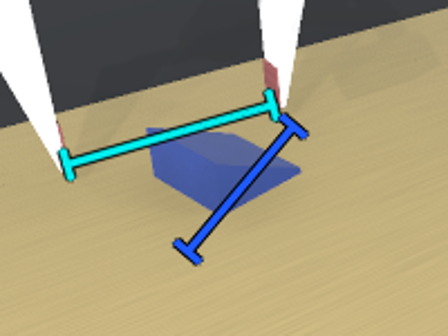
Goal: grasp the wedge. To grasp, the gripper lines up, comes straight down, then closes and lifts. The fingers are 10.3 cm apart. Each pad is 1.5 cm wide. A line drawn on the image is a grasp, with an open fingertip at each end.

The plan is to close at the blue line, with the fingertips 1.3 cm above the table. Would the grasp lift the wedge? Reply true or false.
false
